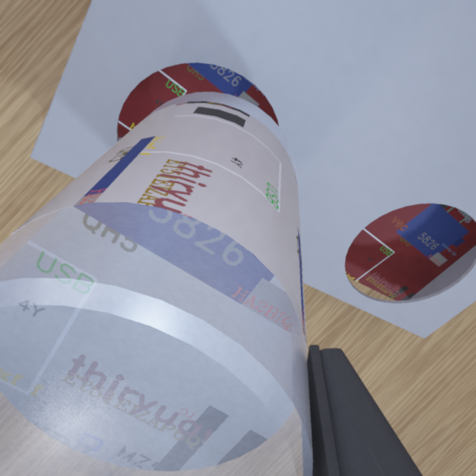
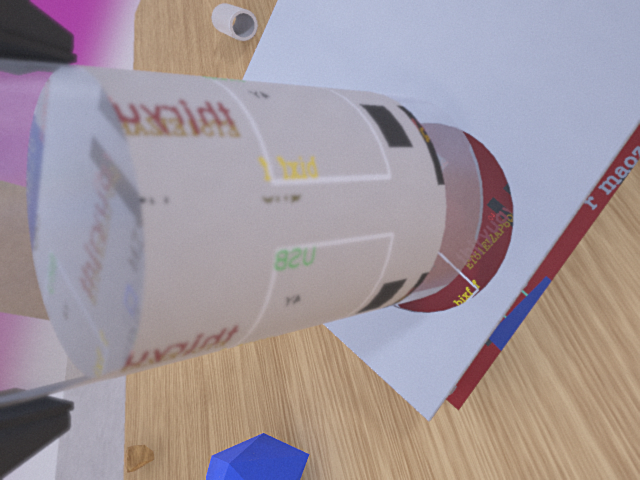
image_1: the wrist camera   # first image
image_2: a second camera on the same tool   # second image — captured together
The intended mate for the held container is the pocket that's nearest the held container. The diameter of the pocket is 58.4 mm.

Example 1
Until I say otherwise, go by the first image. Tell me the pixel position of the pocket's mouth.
[199, 144]
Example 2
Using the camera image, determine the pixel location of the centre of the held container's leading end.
[212, 177]
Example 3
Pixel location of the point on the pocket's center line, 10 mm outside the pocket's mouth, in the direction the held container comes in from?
[197, 158]
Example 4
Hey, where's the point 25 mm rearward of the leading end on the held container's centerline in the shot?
[199, 206]
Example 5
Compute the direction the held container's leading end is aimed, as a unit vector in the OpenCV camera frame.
[0.09, -0.45, 0.89]
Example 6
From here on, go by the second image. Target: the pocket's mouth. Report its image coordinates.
[418, 218]
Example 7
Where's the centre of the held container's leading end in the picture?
[399, 198]
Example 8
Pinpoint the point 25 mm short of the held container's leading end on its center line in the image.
[334, 204]
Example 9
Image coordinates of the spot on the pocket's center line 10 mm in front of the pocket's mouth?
[403, 217]
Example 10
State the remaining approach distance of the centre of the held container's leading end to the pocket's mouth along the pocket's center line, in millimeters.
18 mm
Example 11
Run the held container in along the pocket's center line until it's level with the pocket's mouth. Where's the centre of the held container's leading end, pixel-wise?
[427, 201]
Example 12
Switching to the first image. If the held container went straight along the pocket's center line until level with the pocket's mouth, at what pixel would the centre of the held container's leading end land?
[213, 150]
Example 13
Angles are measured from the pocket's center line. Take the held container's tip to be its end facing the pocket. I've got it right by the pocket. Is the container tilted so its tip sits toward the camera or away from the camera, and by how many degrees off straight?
Tip away from the camera, 12.3°
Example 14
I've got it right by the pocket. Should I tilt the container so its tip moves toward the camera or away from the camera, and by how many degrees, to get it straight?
Tip toward the camera, 12.3°
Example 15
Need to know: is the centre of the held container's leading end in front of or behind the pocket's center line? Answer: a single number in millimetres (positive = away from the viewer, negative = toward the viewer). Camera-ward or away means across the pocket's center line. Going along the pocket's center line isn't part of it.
2
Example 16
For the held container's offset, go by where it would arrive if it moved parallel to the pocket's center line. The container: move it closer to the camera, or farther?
Closer
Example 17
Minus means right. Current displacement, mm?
-5 mm
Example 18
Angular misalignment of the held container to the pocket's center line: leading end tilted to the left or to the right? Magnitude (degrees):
right, 7.3°
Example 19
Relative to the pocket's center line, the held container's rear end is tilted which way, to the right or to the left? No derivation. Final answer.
left
